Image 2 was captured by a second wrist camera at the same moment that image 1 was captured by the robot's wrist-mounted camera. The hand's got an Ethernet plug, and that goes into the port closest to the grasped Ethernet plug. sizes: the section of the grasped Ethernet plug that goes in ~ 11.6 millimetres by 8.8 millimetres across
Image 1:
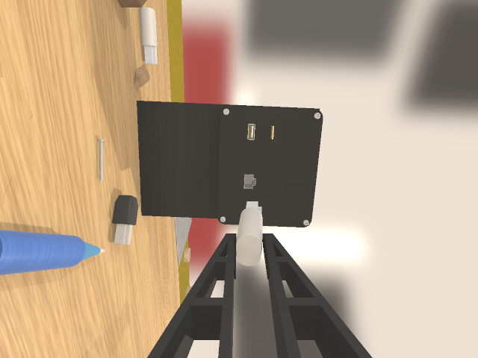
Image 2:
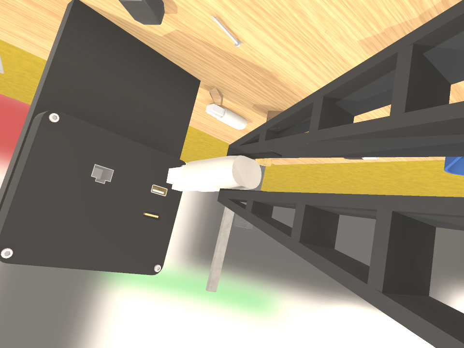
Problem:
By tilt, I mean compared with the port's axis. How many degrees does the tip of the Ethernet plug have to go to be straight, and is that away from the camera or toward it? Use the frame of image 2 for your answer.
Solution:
3°, toward the camera

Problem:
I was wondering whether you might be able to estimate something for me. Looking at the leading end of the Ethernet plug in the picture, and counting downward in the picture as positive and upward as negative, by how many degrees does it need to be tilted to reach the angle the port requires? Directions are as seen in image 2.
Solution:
-5°

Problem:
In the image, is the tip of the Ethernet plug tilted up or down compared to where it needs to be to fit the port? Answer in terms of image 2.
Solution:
down

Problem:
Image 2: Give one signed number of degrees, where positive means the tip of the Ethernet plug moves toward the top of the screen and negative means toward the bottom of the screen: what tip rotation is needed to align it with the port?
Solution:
5

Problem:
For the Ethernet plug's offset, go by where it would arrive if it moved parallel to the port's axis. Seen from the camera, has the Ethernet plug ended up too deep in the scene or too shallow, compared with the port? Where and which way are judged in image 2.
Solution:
Too deep

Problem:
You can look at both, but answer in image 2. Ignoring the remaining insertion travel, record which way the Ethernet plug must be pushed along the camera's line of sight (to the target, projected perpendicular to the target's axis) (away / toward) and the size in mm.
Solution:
Toward, 1 mm

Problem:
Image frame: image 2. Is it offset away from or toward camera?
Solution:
Away
